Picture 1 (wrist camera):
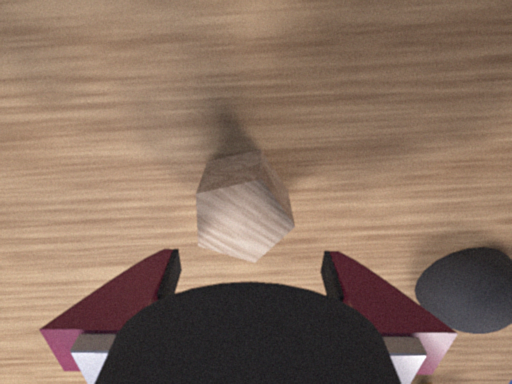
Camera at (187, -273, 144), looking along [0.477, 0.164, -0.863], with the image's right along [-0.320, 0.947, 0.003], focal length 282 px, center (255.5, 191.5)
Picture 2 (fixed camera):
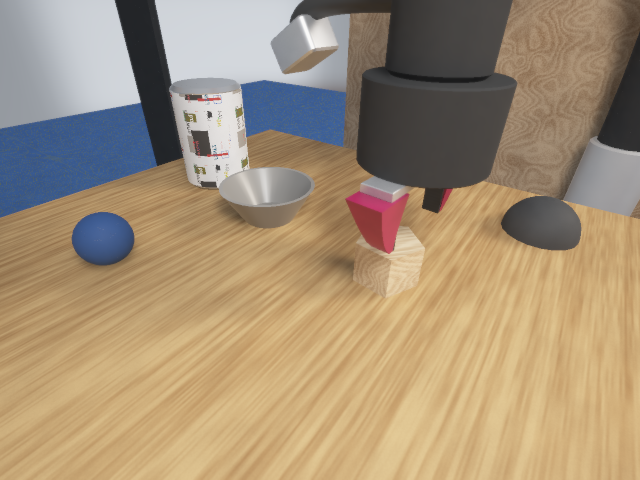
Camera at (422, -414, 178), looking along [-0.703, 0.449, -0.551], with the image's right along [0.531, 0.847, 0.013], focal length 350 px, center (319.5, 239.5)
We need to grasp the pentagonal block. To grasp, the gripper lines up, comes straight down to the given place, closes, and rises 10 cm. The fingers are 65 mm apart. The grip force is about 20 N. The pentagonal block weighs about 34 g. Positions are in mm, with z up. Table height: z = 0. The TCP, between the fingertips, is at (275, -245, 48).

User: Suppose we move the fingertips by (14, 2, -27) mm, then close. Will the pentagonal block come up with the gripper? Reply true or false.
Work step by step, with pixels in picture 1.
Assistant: Open fingertips: (190, 243) and (304, 244)
Their height above the table: 20 mm
Way in: clear.
The fingers overlap it by 15 mm from their tips.
They meet a corner or a slope.
That's too steep for friction to hold.
Answer: false
